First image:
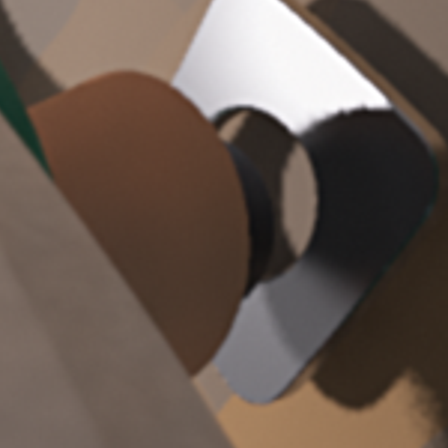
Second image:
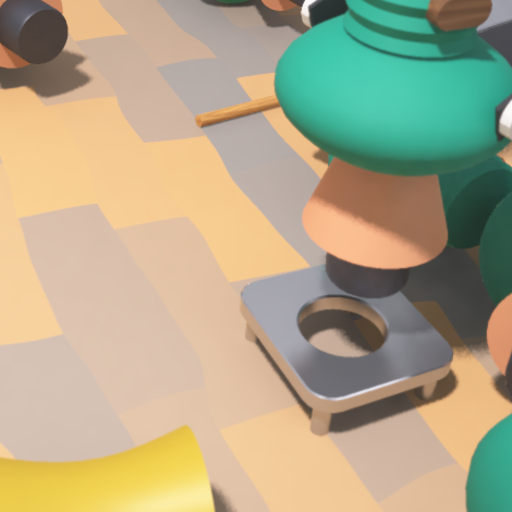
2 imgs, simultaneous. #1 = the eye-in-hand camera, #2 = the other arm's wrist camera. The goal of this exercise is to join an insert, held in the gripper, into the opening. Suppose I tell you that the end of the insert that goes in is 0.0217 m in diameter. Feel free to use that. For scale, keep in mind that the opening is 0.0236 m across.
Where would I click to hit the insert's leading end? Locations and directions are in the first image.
(209, 223)
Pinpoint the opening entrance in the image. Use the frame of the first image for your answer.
(245, 194)
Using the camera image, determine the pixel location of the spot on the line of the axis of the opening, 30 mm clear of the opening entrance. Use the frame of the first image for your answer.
(88, 213)
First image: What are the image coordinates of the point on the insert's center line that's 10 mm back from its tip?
(155, 229)
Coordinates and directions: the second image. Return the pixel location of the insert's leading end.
(366, 273)
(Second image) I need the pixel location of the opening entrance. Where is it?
(343, 324)
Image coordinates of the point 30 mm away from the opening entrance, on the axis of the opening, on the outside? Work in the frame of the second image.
(360, 231)
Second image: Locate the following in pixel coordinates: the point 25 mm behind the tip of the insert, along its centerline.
(380, 191)
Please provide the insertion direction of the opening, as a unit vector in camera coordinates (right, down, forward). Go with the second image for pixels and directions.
[-0.11, 0.82, 0.56]
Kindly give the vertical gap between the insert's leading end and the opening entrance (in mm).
14
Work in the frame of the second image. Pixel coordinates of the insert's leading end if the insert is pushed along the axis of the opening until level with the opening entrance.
(357, 315)
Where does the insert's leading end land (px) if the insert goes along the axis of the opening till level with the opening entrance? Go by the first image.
(275, 213)
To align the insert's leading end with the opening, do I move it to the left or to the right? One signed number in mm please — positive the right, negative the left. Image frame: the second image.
-3
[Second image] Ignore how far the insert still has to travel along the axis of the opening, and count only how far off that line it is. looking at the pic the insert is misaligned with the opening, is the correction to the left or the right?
to the left
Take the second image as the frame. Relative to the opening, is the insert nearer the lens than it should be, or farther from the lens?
Farther
